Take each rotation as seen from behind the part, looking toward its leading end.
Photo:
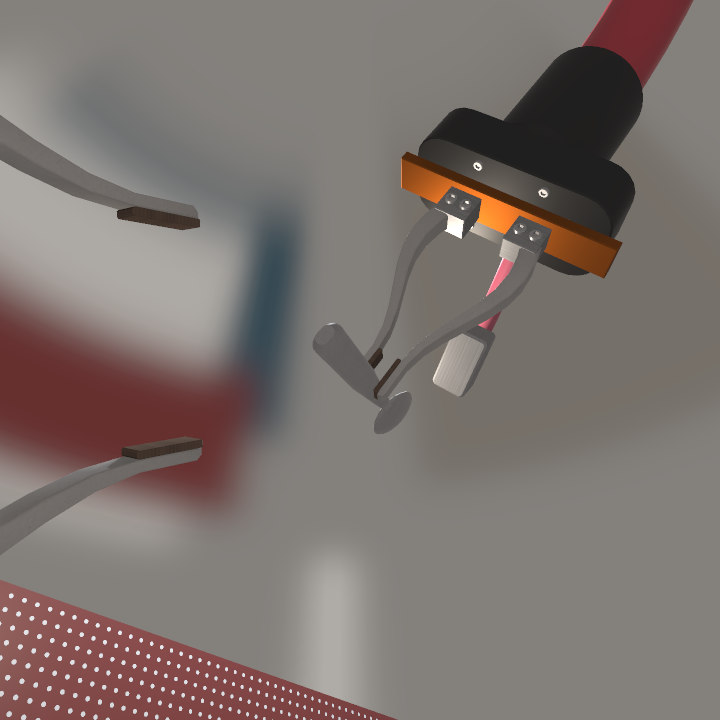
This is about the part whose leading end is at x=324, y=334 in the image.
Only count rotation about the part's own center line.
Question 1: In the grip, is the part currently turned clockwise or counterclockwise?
Counterclockwise
